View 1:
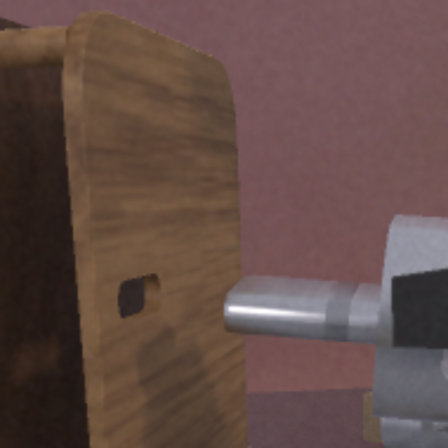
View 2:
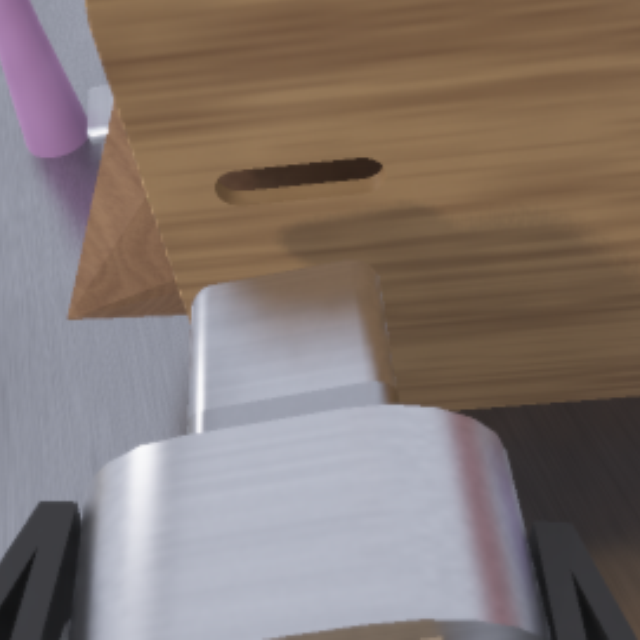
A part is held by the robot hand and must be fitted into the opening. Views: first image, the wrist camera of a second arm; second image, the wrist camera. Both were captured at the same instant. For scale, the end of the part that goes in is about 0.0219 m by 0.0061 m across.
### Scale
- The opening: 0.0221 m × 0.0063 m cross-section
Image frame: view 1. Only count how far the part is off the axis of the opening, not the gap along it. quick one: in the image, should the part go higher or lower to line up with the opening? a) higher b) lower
a
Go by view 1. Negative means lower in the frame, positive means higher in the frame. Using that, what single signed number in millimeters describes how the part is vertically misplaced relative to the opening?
-1.0 mm
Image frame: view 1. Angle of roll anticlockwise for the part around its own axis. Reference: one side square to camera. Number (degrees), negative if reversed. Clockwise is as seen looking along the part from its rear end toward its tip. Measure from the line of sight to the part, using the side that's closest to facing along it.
11
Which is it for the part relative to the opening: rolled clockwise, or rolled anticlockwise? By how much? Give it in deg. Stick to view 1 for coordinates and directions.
Anticlockwise, 5°
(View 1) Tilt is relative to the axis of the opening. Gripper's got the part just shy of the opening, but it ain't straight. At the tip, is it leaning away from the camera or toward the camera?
Toward
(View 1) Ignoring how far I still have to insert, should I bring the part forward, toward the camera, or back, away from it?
I should bring it back.
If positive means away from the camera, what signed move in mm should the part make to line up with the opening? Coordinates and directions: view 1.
+1.8 mm
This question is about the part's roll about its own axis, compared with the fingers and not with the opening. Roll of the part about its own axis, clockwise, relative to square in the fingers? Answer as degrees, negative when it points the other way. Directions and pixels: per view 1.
-13
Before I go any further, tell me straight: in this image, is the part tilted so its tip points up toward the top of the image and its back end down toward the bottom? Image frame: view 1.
Yes
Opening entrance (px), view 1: (140, 297)
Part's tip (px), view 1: (236, 302)
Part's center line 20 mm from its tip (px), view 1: (364, 312)
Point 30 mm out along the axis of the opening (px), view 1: (325, 294)
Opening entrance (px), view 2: (300, 182)
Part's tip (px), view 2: (284, 286)
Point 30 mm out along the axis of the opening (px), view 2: (299, 387)
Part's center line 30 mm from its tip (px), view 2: (301, 566)
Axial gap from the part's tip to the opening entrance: 16.2 mm
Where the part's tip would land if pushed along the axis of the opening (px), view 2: (286, 188)
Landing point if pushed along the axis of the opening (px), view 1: (137, 303)
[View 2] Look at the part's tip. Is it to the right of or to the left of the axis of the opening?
Left
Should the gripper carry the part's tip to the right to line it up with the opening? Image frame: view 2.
Yes
